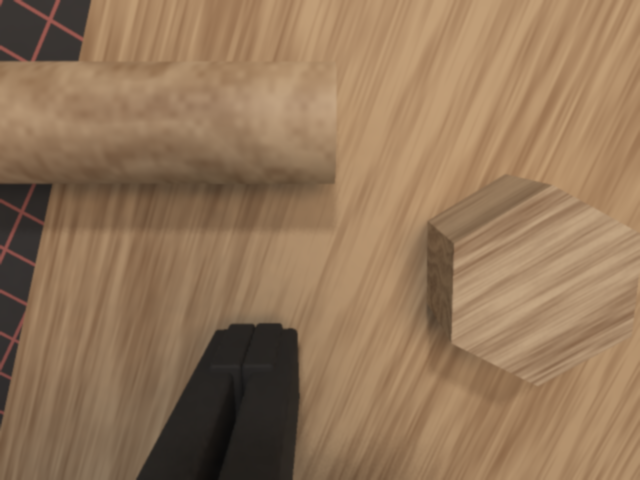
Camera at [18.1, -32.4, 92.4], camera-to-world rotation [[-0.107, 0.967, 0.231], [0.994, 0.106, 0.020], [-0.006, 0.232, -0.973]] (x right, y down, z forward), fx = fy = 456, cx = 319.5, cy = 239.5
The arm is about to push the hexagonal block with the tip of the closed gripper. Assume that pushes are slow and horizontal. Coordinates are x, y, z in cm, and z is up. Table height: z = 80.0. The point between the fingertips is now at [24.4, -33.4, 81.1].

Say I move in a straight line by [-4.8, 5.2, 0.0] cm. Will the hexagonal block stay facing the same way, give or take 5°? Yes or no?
No

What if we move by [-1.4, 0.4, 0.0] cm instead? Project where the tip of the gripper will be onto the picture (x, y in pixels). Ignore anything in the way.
[276, 319]

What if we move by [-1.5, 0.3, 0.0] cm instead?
[273, 316]
